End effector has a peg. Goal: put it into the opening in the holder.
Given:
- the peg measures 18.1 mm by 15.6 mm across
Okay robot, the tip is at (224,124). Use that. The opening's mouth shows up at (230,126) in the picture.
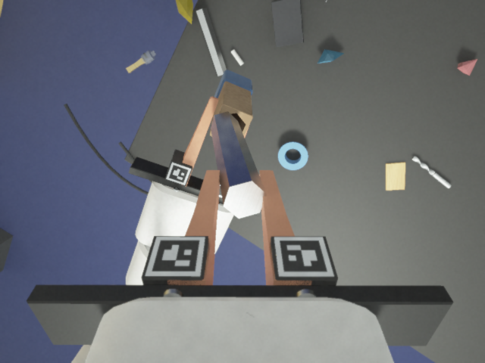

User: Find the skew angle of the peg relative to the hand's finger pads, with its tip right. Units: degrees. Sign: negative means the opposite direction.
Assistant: -8
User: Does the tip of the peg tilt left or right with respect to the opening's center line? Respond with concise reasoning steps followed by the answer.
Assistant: Tip at (224,124)
50 mm back along its center line: (233,157)
If it were straight, that would be at (220,165)
The difference has a component of 12.1 px right
At about 1.95 px/mm, that's 12.1 / 1.95 = 6.2 mm
Its back end leans asin(6.2 / 50) = 7° that way, so its tip points left
So: Left
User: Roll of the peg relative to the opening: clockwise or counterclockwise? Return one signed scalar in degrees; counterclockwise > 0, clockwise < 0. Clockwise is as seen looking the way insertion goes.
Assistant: +6
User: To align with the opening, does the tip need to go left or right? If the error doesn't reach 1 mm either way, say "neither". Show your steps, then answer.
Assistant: Tip at (224,124), opening at (230,126)
Gap along the axis ≈ 1.8 mm
Pushed straight in, it lands at (224,123)
Its miss has a component of 6.7 px left
Scale that way ≈ 1.54 px/mm
Offset = 6.7 / 1.54 = 4.4 mm
So: Right
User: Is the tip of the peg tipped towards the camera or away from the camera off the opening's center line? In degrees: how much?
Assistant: 6° away
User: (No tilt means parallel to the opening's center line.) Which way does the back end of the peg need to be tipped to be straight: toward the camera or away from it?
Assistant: The back end needs to be tipped away from the camera.
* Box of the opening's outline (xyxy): [216, 113, 245, 138]
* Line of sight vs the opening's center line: 25°
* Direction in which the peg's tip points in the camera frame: [-0.13, -0.49, 0.86]
